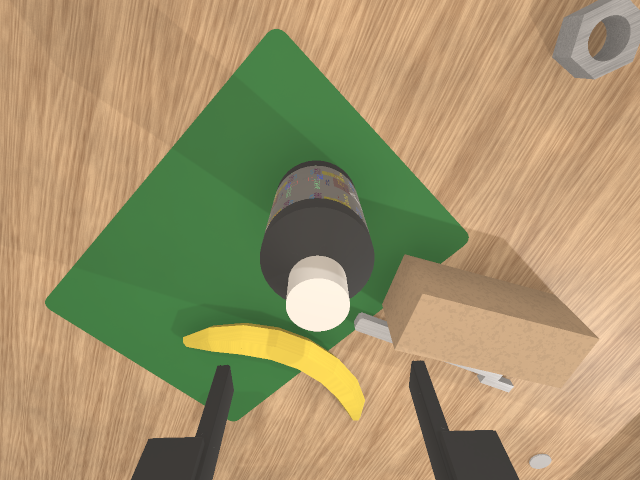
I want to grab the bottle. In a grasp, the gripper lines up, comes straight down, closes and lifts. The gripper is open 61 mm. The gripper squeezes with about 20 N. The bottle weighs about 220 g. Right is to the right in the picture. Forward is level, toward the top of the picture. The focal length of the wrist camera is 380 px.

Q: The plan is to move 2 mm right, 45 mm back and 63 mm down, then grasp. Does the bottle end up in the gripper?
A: No.

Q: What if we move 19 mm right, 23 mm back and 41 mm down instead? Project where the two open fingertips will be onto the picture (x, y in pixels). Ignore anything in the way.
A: [294, 345] and [424, 342]
